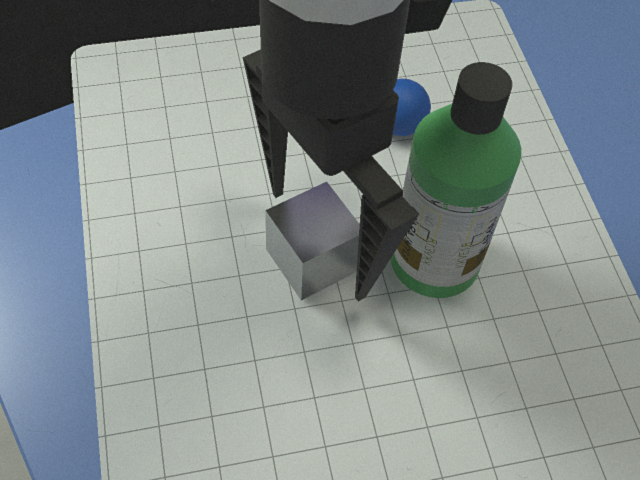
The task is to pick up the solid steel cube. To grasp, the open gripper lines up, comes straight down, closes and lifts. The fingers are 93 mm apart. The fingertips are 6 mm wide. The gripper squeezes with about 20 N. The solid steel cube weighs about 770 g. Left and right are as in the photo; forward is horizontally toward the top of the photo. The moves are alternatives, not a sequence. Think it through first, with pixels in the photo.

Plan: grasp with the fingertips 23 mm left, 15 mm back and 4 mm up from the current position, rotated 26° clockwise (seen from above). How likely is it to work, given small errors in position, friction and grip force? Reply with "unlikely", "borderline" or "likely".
Open fingertips: (273, 202) and (291, 322)
Their height above the table: 22 mm
Way in: clear.
The fingers overlap it by 24 mm from their tips.
They meet a corner or a slope.
That's too steep for friction to hold.
Answer: unlikely

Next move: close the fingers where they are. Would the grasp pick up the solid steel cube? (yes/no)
Open fingertips: (279, 196) and (358, 295)
Their height above the table: 18 mm
Way in: clear.
The fingers overlap it by 28 mm from their tips.
Width at the pads: 46 mm
Once gripped, the pads press on it head-on.
Weight: about 770 g
Center of mass: (313, 241), 3 mm horizontally from the middle of where it's gripped
The pads can hold that.
Answer: yes

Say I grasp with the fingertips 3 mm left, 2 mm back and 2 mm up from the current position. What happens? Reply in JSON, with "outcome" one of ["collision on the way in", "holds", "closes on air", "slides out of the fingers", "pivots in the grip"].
Open fingertips: (274, 196) and (353, 296)
Their height above the table: 19 mm
Way in: clear.
The fingers overlap it by 27 mm from their tips.
Width at the pads: 46 mm
Once gripped, the pads press on it head-on.
Weight: about 770 g
Center of mass: (313, 241), 1 mm horizontally from the middle of where it's gripped
The pads can hold that.
Answer: {"outcome": "holds"}

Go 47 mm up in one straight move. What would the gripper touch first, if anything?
Path of the gripper's tip: (317, 244) to (320, 202)
Height above the table: 18 mm to 64 mm
Nothing is in the way.
Answer: Nothing

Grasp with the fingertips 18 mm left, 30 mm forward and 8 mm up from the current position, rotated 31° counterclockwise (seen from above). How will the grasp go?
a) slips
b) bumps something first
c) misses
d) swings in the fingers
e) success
Open fingertips: (230, 176) and (355, 224)
Their height above the table: 25 mm
Way in: clear.
The fingers overlap it by 21 mm from their tips.
They meet a corner or a slope.
That's too steep for friction to hold.
Answer: a

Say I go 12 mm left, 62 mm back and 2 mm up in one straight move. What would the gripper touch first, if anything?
Path of the gripper's tip: (317, 244) to (298, 324)
Height above the table: 18 mm to 20 mm
After 31 mm, a finger hits the solid steel cube at (265, 215).
Answer: The solid steel cube

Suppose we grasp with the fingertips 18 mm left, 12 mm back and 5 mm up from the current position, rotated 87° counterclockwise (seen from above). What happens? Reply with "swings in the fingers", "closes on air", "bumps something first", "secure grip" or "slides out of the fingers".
Open fingertips: (227, 285) and (350, 225)
Their height above the table: 23 mm
Way in: clear.
The fingers overlap it by 24 mm from their tips.
Width at the pads: 46 mm
Once gripped, the pads press on it head-on.
Weight: about 770 g
Center of mass: (313, 241), 1 mm horizontally from the middle of where it's gripped
The pads can hold that.
Answer: secure grip

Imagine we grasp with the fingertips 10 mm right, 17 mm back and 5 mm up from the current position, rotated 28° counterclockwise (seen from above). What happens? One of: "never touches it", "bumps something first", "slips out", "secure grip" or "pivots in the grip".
Open fingertips: (271, 233) and (399, 292)
Their height above the table: 23 mm
Way in: a finger hits the solid steel cube at (273, 210).
Answer: bumps something first
